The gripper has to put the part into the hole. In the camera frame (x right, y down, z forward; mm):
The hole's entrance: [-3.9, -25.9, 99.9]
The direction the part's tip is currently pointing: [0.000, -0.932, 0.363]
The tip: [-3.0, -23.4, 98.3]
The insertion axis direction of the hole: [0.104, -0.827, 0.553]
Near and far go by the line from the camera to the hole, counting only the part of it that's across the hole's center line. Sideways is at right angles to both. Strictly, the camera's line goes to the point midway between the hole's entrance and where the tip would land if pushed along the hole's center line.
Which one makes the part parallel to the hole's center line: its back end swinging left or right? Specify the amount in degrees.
7.8 degrees left
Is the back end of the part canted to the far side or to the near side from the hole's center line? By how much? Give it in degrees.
11.5 degrees to the far side
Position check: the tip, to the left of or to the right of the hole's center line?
right
